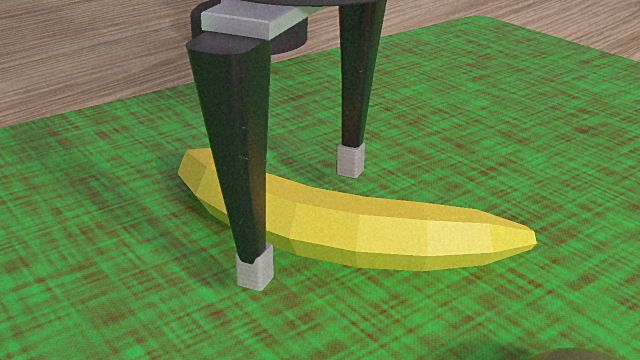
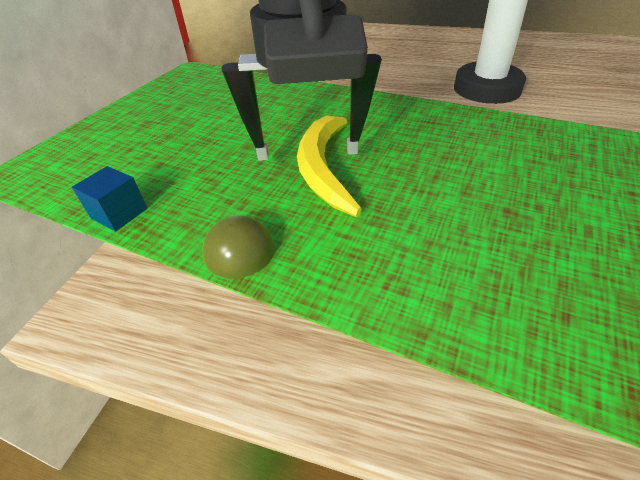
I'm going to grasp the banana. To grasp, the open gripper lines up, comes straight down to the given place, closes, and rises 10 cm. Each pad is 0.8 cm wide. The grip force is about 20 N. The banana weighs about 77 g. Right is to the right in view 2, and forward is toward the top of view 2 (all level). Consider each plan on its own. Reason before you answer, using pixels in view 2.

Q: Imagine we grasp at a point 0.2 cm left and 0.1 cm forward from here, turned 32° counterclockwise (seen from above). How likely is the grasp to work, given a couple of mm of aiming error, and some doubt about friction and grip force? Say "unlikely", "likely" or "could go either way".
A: Open fingertips: (271, 168) and (337, 141)
Their height above the table: 1.6 cm
Way in: clear.
The fingers overlap it by 1.0 cm from their tips.
They meet a corner or a slope.
That's too steep for friction to hold.
Answer: unlikely

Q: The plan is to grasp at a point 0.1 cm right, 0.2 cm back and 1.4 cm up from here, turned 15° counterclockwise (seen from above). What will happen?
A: Open fingertips: (268, 152) and (346, 136)
Their height above the table: 2.9 cm
Way in: clear.
Between the pads: nothing. They close 0.4 cm short of it.
Answer: The fingers miss it, and close on air.

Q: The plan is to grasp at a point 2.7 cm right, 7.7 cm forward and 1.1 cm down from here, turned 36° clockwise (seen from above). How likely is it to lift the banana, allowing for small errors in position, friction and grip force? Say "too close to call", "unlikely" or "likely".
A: Open fingertips: (303, 119) and (362, 135)
Their height above the table: 0.4 cm
Way in: clear.
The fingers overlap it by 1.6 cm from their tips.
Width at the pads: 2.2 cm
Once gripped, the pads press on it about 15° from head-on.
Weight: about 77 g
Center of mass: (320, 155), 7.5 cm horizontally from the middle of where it's gripped
The pads can hold that.
Answer: likely
